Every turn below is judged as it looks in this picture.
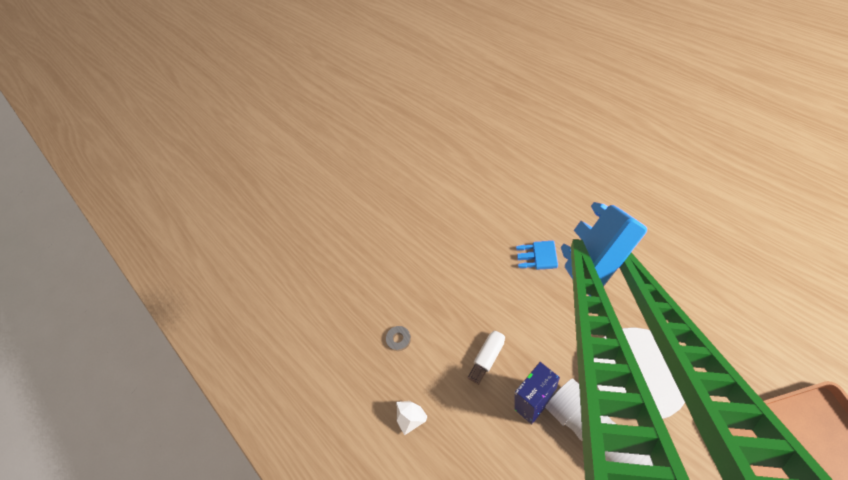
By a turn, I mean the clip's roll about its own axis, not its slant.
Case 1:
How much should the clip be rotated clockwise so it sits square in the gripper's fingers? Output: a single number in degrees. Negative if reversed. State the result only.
-26
